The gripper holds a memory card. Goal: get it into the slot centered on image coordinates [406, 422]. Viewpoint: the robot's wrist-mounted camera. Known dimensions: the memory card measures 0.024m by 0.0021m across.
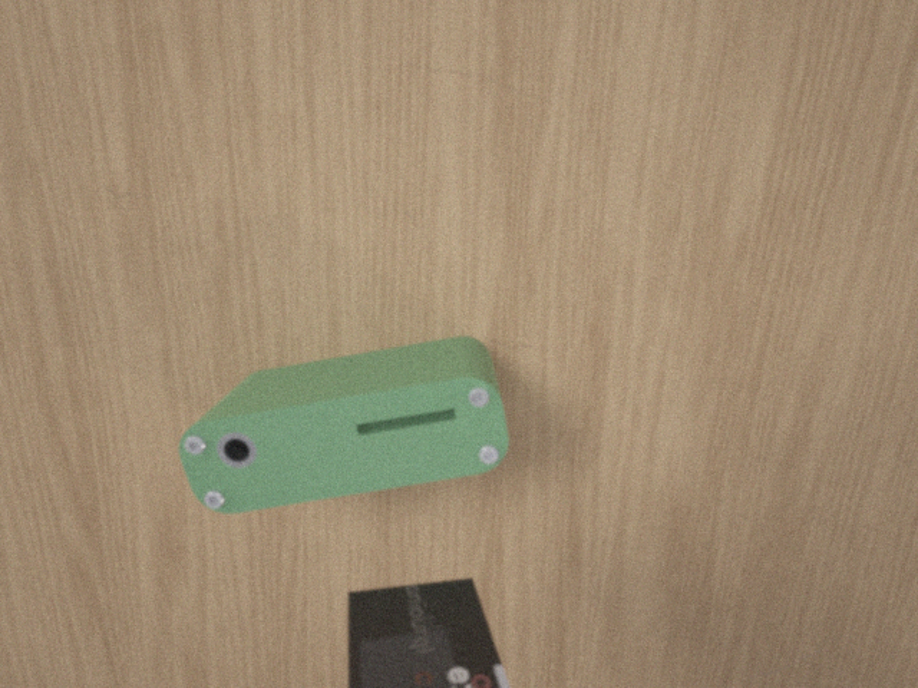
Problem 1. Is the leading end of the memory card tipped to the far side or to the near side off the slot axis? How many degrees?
far side, 4°
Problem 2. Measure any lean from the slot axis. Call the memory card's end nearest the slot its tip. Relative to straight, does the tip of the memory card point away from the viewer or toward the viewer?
away
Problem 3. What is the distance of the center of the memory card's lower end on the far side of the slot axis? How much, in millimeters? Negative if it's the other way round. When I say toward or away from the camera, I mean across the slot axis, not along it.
17.9
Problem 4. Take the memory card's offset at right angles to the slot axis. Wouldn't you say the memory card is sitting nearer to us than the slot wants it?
No
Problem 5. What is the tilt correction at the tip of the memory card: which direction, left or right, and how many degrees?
Right, 11°
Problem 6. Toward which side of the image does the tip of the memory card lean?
Left
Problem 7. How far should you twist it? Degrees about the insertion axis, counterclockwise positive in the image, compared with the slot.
+12
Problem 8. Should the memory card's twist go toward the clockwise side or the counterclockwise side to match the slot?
counterclockwise
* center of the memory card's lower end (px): [411, 588]
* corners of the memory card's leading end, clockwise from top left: [347, 591], [472, 576], [471, 585], [347, 600]
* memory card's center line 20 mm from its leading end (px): [426, 677]
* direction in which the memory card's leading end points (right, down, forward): [-0.21, -0.24, 0.95]
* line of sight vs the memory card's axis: 40°
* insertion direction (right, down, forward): [-0.01, -0.28, 0.96]
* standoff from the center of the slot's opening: 35.2 mm
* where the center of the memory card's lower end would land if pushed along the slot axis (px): [421, 488]
